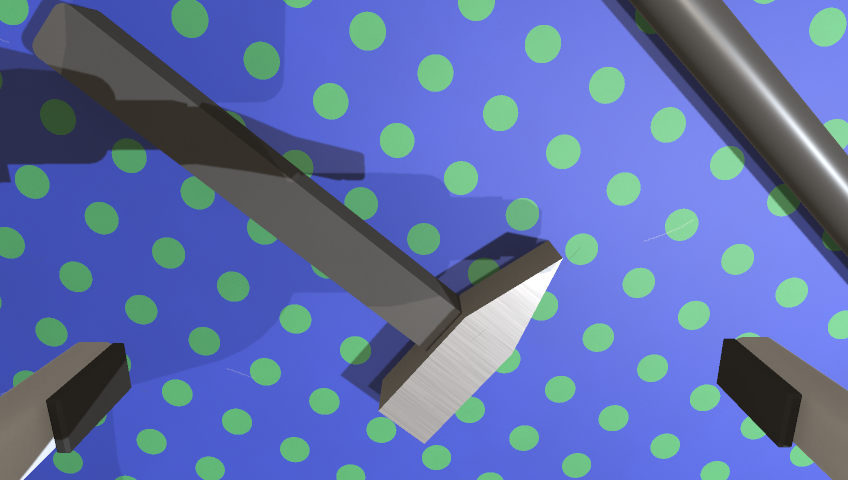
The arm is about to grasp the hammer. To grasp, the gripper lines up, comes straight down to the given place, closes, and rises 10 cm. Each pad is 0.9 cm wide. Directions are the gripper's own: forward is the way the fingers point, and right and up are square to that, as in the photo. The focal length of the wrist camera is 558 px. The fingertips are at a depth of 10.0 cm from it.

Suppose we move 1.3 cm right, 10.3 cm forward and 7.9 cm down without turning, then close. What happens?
It slips out as the fingers close.

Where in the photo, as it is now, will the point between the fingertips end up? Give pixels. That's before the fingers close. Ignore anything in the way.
(456, 414)
